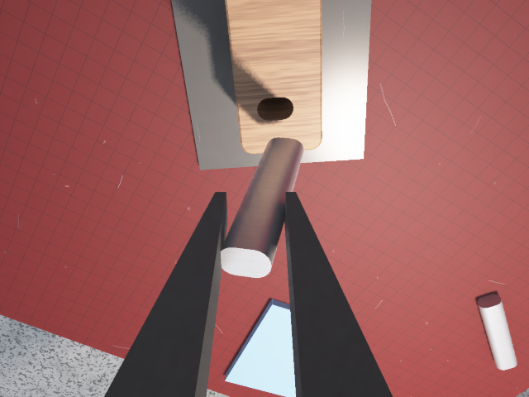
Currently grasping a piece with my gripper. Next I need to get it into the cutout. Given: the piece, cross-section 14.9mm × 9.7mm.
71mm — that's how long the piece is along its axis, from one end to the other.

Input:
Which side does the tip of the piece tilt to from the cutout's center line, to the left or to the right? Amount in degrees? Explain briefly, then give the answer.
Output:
Tip at [285, 149]
50 mm back along its center line: [259, 219]
If it were straight, that would be at [293, 222]
The difference has a component of 33.2 px to the left
At about 3.25 px/mm, that's 33.2 / 3.25 = 10.2 mm
Its tail end leans asin(10.2 / 50) = 12° that way, so its tip points to the right
Final answer: 12° right
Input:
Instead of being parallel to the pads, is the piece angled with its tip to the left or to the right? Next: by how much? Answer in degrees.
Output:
11° right
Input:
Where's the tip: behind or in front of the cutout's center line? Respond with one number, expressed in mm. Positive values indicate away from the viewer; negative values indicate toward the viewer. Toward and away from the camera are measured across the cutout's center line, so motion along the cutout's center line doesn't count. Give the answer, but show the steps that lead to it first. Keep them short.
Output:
Tip at [285, 149], cutout at [275, 109]
Gap along the axis ≈ 16.5 mm
Pushed straight in, it lands at [283, 131]
Its miss has a component of 23.6 px away from the viewer
Scale that way ≈ 2.2 px/mm
Offset = 23.6 / 2.2 = 10.7 mm
Final answer: 10.7
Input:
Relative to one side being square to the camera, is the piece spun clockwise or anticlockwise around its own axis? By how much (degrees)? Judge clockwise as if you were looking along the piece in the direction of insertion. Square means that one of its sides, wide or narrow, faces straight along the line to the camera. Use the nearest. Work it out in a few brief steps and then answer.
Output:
Across its tip, its midline runs from [267, 147] to [303, 150]
Square to the camera, that would run from [267, 142] to [302, 155]
So it's rolled about 17° anticlockwise
Final answer: 17° anticlockwise
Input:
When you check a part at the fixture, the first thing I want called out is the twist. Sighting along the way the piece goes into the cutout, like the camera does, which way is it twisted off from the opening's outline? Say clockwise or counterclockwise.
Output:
clockwise
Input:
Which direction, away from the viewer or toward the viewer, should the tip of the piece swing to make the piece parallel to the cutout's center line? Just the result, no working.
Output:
Toward
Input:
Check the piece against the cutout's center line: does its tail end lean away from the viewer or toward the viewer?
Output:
Toward
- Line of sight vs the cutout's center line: 22°
